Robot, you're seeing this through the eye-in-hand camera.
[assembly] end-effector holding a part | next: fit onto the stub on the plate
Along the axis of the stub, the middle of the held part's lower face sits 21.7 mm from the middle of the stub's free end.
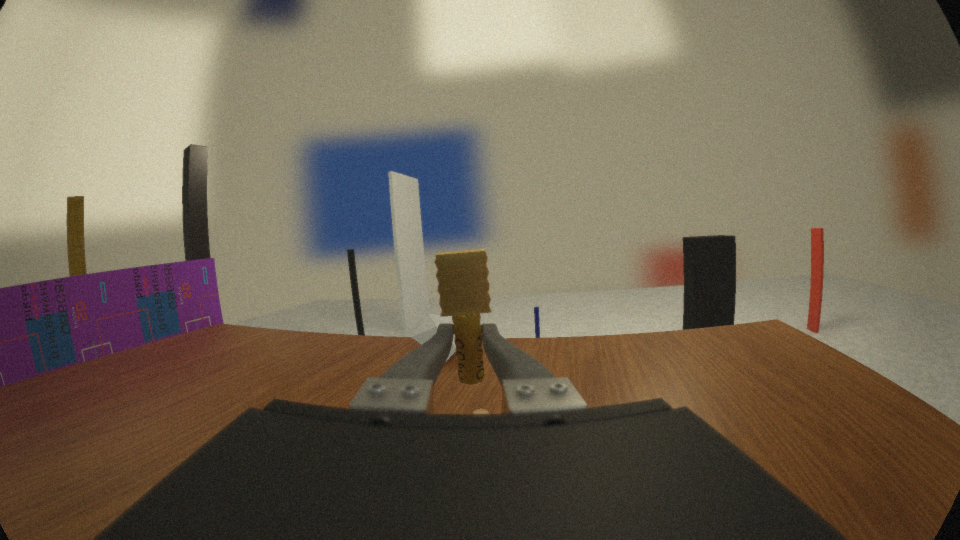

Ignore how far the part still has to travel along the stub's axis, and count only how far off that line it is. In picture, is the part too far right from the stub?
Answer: No
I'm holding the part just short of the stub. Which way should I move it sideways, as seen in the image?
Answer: Right.
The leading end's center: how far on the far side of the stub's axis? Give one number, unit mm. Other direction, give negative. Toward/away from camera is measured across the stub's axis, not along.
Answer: -0.6
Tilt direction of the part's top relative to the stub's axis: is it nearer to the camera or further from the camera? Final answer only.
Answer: nearer
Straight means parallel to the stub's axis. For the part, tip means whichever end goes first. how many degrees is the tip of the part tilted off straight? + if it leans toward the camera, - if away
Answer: -6°
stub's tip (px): (480, 411)
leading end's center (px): (471, 377)
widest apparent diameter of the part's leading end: 26 px
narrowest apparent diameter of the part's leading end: 13 px
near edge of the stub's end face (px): (480, 415)
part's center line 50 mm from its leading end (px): (463, 287)
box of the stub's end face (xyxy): [473, 408, 486, 415]
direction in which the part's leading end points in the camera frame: [0.08, 0.98, 0.19]
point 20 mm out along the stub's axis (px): (477, 379)
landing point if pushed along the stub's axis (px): (475, 412)
